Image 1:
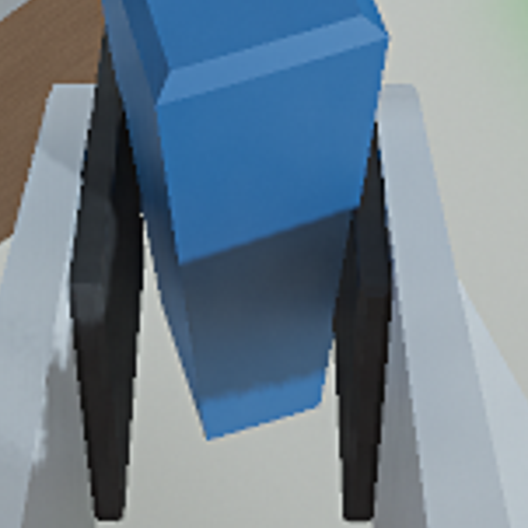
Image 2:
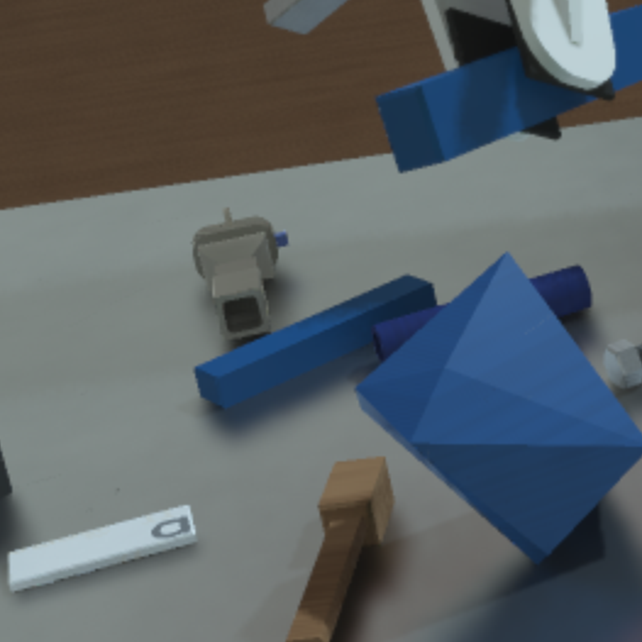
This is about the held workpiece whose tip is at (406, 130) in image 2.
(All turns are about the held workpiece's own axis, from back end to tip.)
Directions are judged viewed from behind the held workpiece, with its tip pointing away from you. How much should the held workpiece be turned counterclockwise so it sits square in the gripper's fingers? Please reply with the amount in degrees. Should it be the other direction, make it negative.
-18.1
